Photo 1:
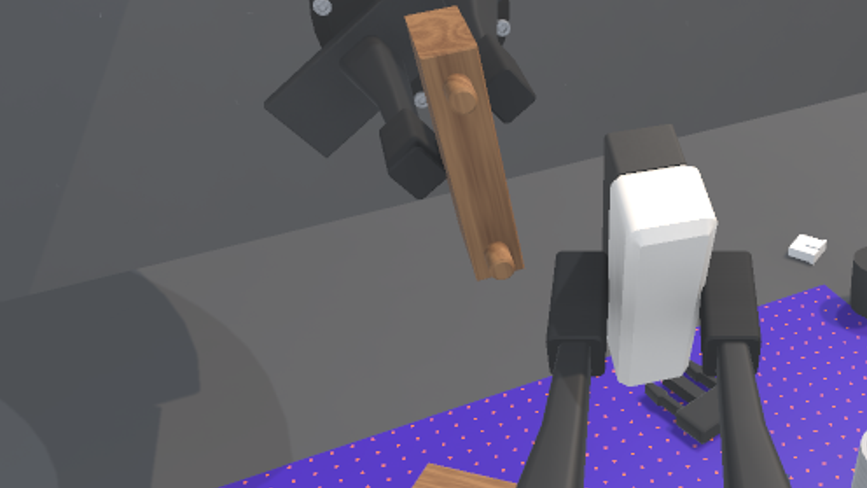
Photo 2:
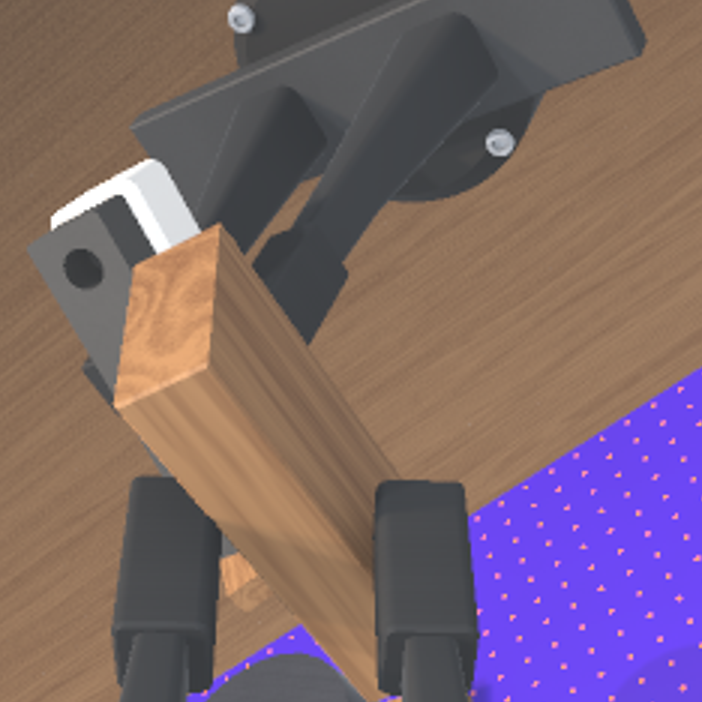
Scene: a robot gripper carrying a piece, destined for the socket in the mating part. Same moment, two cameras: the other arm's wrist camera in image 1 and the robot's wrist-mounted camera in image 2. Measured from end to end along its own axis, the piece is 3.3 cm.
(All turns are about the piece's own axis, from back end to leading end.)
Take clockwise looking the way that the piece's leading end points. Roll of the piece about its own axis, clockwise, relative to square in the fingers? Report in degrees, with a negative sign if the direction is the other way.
-31
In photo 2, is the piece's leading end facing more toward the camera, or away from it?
Away
